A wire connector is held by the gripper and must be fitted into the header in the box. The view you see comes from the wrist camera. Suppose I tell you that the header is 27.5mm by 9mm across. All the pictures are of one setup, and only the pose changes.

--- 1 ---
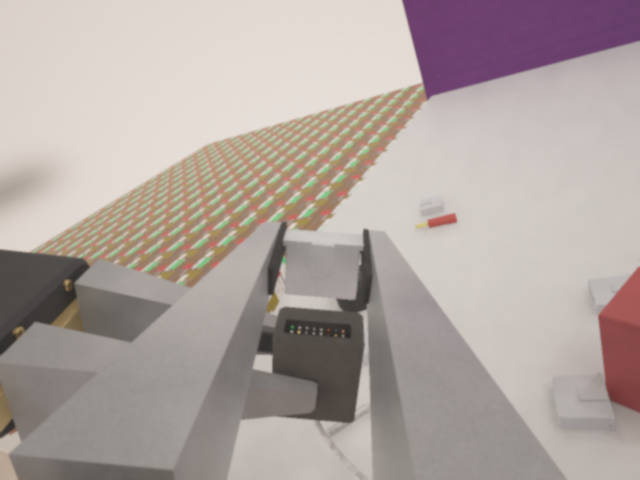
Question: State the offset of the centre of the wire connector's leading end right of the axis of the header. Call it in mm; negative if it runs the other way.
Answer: 0.0

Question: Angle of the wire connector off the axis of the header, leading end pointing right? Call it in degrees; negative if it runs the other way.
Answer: +1

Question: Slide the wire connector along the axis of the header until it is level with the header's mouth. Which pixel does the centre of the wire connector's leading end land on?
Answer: [317, 328]

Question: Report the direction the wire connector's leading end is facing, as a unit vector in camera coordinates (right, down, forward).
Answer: [-0.05, 0.89, 0.46]

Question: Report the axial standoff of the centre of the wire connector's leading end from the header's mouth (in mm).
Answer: 18.2 mm

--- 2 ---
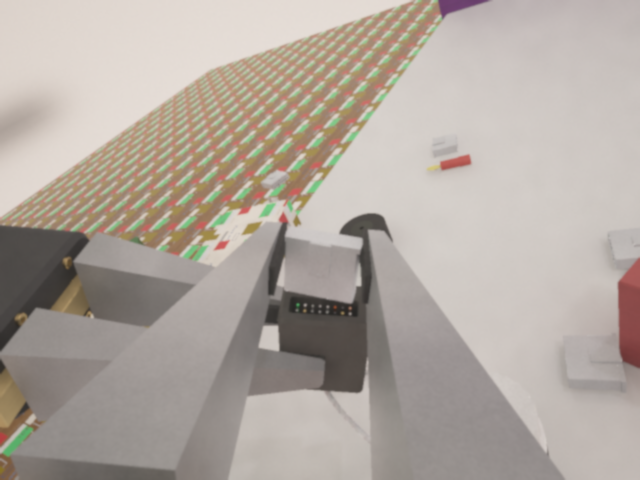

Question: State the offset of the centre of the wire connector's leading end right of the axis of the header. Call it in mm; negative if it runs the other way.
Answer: -1.9

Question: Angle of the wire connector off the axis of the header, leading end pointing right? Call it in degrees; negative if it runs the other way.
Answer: -2

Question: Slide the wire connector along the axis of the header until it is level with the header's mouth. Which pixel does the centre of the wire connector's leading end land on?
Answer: [319, 303]

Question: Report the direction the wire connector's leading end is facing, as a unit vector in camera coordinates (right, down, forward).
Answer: [-0.07, 0.89, 0.46]

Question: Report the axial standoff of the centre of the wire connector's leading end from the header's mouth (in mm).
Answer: 6.9 mm

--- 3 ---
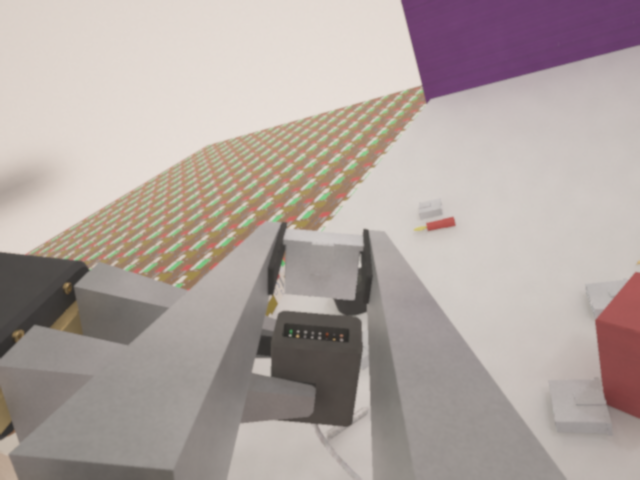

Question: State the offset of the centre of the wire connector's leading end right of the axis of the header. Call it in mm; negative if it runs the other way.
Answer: 0.0

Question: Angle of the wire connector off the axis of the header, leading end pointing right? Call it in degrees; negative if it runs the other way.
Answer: 0

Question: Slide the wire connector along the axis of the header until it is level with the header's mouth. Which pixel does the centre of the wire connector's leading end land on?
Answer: [316, 332]

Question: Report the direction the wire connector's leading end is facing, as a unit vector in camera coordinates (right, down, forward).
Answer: [-0.07, 0.89, 0.45]

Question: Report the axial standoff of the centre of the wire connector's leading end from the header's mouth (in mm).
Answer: 20.3 mm

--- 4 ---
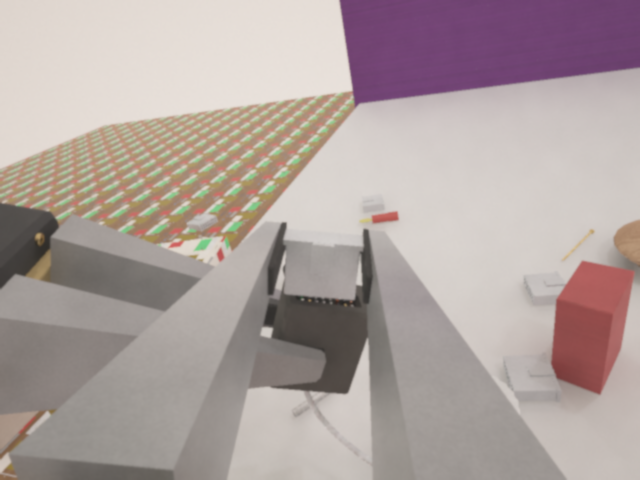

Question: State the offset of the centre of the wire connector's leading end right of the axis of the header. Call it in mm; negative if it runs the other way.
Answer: -3.9

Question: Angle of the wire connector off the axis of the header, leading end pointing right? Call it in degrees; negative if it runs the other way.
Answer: +9

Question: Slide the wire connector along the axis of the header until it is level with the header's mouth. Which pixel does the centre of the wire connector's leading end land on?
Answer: [316, 303]

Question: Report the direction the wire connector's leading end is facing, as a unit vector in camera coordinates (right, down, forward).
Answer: [-0.07, 0.89, 0.46]

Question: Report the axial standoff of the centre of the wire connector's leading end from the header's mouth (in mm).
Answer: 5.7 mm

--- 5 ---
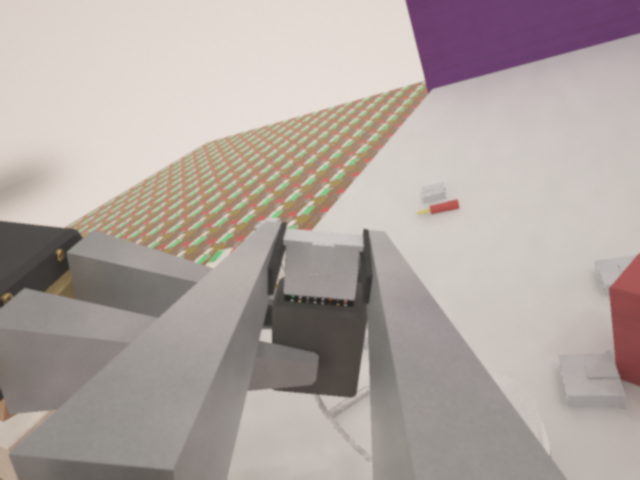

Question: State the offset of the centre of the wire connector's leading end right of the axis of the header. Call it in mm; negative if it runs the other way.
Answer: 0.0

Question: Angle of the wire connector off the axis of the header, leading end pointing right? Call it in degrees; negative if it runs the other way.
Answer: 0

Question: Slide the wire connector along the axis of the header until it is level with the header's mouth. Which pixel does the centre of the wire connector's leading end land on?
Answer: [319, 297]

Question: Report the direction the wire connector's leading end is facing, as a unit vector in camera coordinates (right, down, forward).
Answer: [-0.07, 0.89, 0.46]

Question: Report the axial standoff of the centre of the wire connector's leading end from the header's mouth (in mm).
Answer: 3.0 mm

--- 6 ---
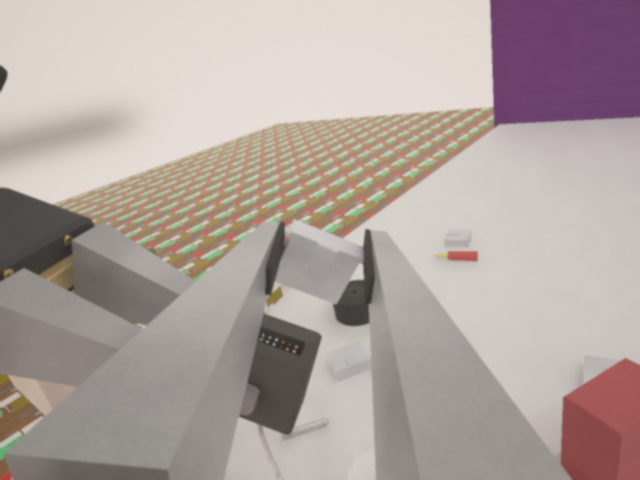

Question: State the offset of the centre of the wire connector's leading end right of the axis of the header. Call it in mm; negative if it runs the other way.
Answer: +8.2

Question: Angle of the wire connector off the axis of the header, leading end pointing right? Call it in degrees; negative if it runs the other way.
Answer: -10

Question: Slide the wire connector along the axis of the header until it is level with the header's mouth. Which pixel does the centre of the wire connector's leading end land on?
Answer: [292, 340]

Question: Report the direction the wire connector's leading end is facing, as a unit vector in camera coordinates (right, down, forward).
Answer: [-0.38, 0.78, 0.50]

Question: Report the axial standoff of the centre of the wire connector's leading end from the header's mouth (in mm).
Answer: 28.5 mm

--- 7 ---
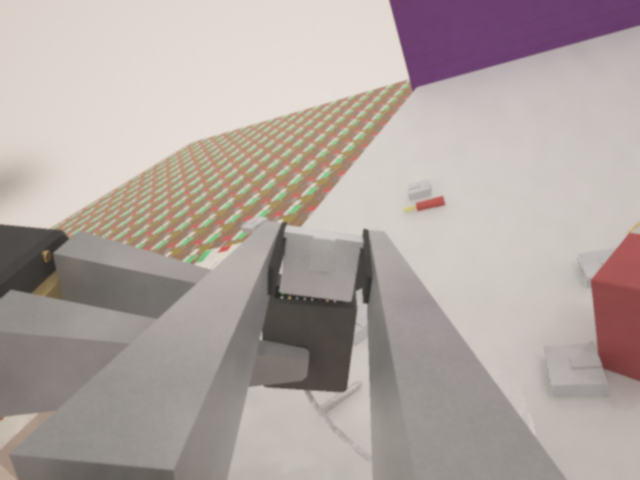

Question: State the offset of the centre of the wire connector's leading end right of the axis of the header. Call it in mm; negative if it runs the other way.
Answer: +2.6

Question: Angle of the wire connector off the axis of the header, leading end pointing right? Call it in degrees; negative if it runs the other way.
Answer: -4

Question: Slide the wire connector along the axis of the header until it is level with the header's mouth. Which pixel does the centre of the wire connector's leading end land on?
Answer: [314, 302]

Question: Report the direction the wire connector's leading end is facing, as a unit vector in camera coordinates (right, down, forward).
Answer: [-0.14, 0.95, 0.28]

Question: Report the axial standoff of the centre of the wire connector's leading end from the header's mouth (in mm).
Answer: 4.4 mm

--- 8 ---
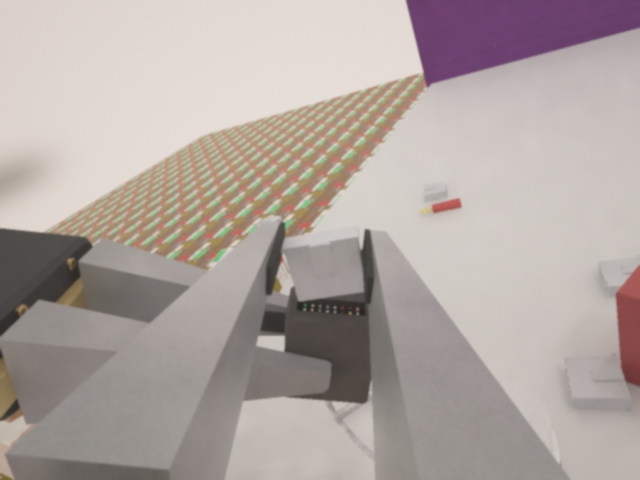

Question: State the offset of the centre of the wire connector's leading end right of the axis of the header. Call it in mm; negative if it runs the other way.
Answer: 0.0

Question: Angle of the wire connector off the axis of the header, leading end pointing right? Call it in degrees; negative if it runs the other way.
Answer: +16

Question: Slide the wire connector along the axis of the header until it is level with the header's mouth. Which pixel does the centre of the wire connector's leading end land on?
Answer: [331, 306]

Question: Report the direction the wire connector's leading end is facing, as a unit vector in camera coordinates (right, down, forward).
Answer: [0.22, 0.87, 0.44]

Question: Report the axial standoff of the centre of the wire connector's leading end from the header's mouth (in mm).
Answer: 7.5 mm
